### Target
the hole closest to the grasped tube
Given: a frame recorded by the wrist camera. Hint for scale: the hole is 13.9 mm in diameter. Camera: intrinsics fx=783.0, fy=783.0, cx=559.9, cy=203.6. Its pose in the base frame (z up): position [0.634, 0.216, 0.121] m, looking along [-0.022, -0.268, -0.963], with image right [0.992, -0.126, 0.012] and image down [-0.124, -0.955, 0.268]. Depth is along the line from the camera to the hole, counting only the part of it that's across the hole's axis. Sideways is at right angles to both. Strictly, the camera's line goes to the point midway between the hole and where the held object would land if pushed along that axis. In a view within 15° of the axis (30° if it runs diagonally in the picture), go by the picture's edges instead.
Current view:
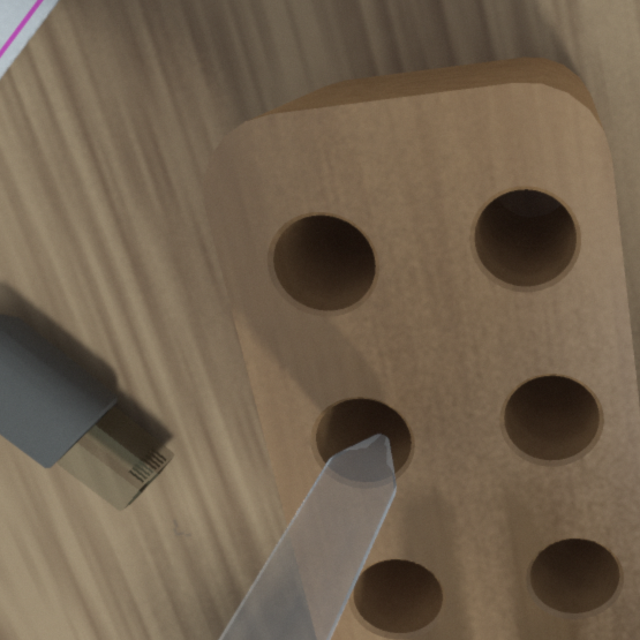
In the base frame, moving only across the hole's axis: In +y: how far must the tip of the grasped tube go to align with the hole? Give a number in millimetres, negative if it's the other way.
-0.9
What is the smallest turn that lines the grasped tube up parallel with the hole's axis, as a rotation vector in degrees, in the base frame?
[-2, 6, 0]
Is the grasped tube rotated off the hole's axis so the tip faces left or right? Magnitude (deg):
5° right
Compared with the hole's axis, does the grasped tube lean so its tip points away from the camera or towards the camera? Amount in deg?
4° towards
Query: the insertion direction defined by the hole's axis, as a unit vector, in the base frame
[0.00, 0.00, -1.00]
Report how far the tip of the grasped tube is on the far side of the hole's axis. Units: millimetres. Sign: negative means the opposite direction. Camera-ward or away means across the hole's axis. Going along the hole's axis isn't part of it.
-2.3
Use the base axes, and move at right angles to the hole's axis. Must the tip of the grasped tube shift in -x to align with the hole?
yes
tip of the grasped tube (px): [380, 441]
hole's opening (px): [362, 443]
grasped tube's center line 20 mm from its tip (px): [328, 541]
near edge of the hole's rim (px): [378, 403]
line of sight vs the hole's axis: 35°
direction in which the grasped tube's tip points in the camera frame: [0.09, -0.31, 0.95]
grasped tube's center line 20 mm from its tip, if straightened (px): [345, 536]
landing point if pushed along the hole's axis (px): [383, 435]
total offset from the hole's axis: 3.3 mm
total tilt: 7°
